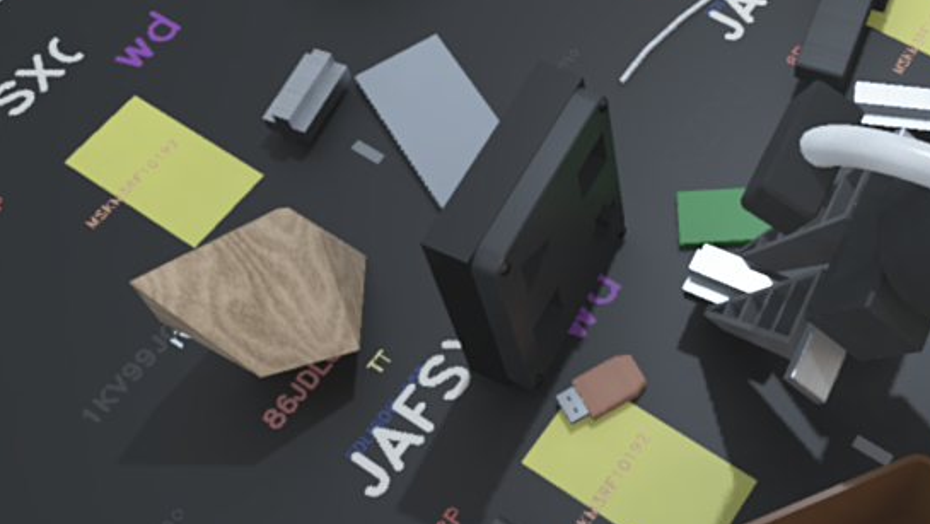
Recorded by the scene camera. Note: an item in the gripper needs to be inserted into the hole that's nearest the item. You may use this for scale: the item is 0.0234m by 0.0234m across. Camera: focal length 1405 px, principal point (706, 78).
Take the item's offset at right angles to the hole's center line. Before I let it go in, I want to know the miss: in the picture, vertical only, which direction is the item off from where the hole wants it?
Down

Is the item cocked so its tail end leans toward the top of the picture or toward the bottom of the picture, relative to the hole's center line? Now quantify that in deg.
0°

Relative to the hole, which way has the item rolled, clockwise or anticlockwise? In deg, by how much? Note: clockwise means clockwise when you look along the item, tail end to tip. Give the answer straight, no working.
1° anticlockwise

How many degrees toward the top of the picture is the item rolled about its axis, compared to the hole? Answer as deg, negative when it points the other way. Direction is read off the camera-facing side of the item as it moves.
-1

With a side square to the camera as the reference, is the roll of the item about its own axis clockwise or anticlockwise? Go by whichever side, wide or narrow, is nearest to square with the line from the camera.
clockwise

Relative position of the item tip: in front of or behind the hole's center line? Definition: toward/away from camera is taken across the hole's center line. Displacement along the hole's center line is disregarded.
behind

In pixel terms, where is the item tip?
(694, 271)

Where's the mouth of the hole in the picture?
(602, 224)

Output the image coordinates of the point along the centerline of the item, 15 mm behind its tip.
(725, 283)

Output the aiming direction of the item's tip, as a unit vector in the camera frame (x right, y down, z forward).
[-0.91, -0.33, 0.25]

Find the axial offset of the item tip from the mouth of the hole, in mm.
44.8
